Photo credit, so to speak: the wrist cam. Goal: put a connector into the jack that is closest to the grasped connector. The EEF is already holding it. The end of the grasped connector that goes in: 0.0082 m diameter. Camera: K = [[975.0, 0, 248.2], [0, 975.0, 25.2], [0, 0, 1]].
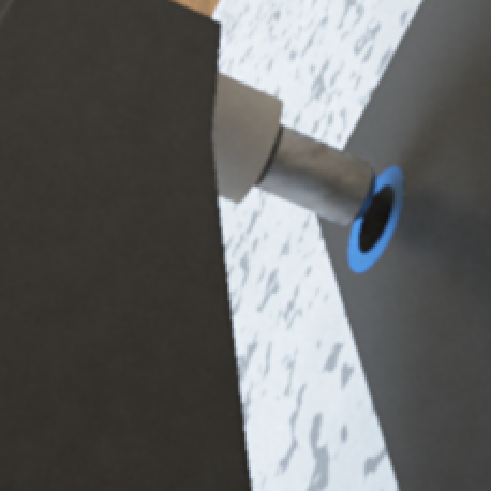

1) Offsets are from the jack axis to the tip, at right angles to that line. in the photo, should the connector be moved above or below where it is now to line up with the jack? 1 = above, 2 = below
2
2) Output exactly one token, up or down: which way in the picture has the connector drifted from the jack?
up
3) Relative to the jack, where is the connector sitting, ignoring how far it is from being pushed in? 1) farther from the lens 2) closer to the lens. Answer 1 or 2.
2
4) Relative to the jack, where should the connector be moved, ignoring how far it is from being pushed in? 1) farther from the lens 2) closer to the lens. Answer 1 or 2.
1
